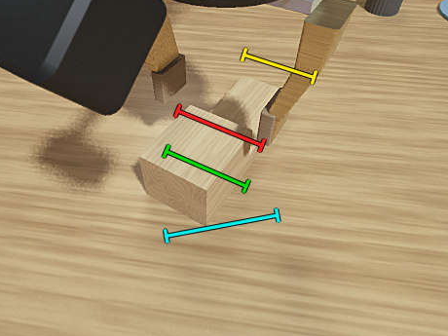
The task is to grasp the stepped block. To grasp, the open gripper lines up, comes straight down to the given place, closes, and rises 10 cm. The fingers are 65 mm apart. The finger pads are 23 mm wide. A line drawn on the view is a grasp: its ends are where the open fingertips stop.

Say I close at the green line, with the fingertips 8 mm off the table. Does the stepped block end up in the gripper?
Yes.
